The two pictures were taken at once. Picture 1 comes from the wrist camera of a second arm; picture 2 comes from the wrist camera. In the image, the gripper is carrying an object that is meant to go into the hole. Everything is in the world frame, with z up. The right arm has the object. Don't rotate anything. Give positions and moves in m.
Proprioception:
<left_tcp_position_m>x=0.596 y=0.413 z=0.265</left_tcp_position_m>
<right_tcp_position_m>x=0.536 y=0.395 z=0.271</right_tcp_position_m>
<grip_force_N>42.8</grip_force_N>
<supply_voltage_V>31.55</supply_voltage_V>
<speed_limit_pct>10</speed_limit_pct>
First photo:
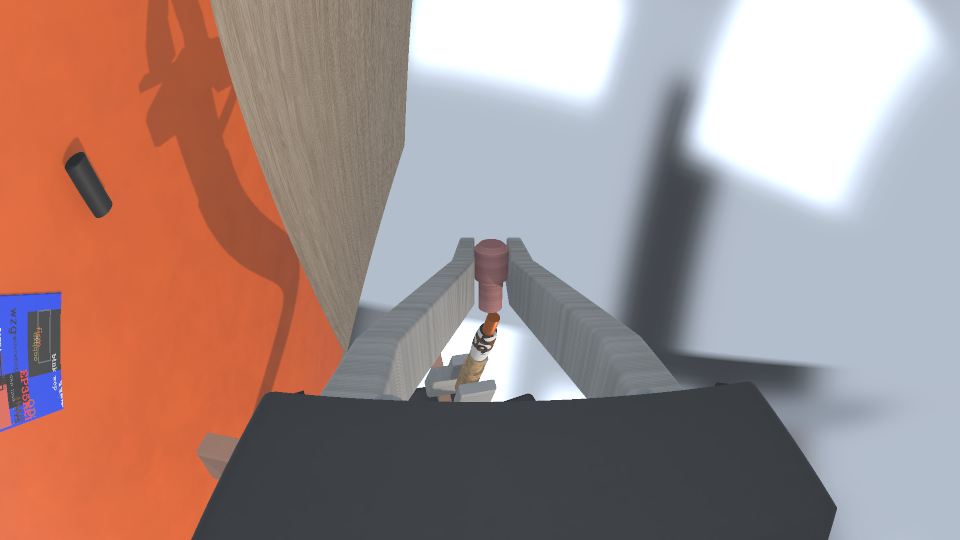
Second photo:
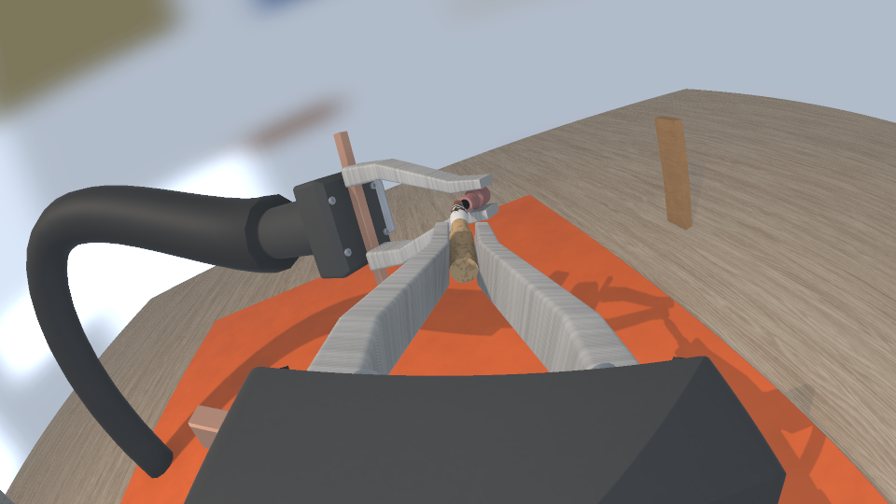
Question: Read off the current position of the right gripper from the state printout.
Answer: x=0.536 y=0.395 z=0.271
